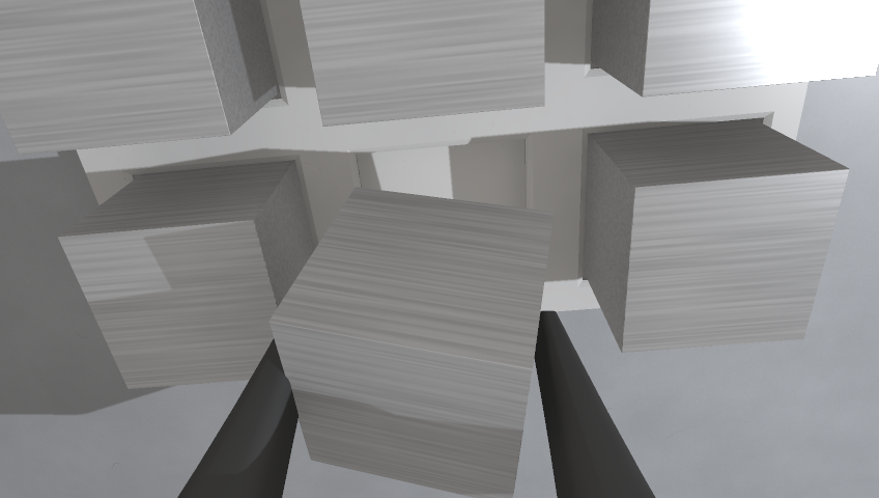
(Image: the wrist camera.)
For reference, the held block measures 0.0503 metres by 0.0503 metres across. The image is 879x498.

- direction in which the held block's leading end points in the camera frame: [0.24, -0.62, 0.75]
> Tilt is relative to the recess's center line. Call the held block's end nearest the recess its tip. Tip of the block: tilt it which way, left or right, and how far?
14° to the left
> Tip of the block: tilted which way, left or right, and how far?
14° to the right
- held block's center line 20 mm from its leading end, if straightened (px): (452, 315)
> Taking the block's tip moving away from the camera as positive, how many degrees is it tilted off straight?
-11°
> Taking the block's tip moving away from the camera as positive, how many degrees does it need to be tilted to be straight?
11°
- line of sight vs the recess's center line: 26°
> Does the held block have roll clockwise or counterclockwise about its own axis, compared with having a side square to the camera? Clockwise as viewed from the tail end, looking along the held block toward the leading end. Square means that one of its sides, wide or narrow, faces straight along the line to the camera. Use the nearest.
counterclockwise
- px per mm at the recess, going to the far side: 2.7
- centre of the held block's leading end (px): (450, 273)
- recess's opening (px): (447, 225)
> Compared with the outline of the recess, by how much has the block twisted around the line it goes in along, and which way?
Clockwise, 6°.
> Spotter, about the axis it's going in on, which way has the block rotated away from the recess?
Clockwise
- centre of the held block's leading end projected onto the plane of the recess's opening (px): (448, 223)
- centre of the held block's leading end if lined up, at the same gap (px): (449, 276)
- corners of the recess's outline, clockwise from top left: (355, 155), (525, 140), (528, 286), (379, 298)
